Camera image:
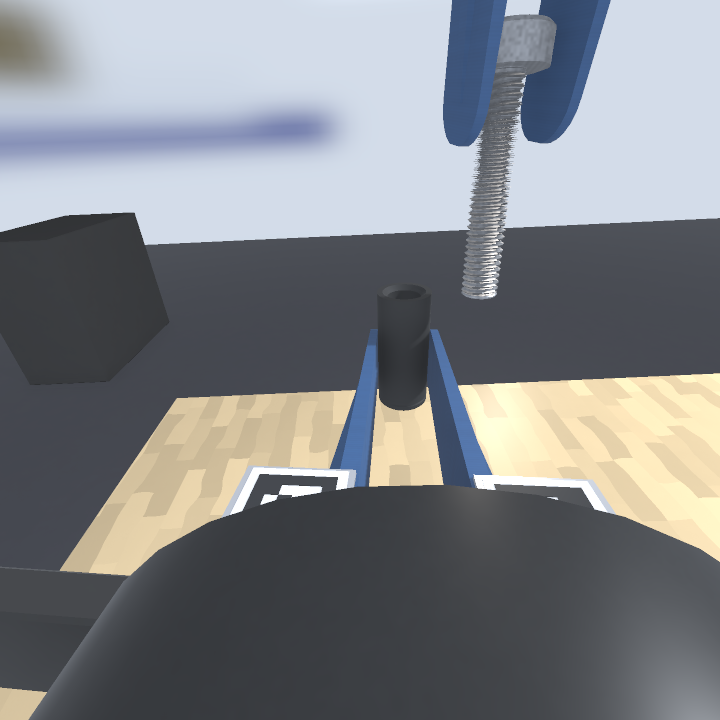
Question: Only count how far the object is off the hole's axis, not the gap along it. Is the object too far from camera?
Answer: No

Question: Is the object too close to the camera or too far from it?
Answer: Too close

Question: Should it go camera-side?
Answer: No.

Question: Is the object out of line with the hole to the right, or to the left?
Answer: right

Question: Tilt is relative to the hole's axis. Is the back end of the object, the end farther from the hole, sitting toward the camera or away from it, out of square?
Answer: Away from it

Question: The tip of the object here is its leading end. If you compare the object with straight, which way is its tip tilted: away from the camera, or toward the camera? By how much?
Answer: Toward the camera, 3 degrees
